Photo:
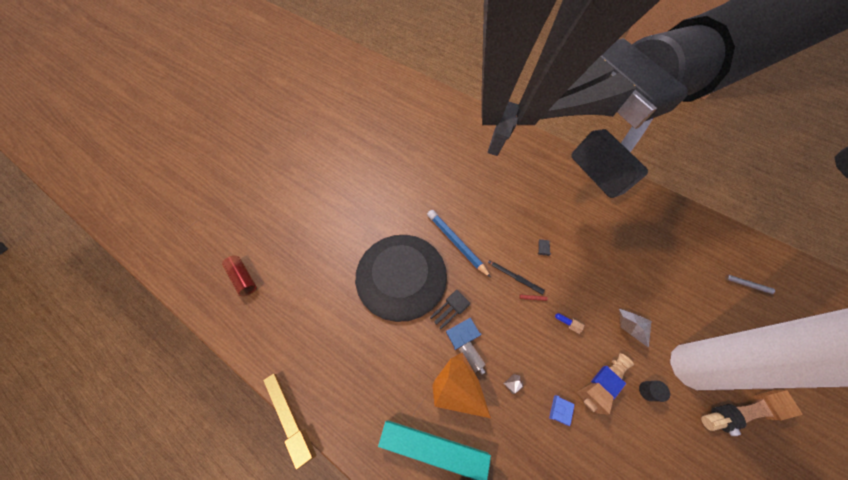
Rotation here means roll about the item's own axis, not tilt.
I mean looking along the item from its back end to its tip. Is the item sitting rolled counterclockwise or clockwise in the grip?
clockwise
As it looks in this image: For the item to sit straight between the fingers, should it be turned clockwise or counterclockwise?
counterclockwise
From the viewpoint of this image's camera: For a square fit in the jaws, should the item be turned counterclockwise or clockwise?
counterclockwise
